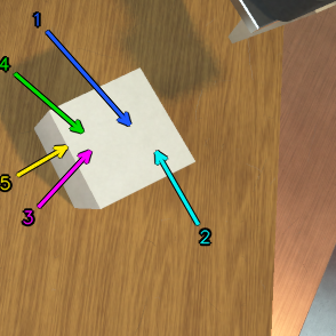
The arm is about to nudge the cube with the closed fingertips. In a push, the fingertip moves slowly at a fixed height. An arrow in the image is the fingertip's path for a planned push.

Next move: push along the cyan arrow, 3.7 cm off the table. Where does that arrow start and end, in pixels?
From (197, 223) to (157, 152)

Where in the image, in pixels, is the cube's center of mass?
(105, 142)

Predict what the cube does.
It slides, and turns counterclockwise by about 10° (seen from above).
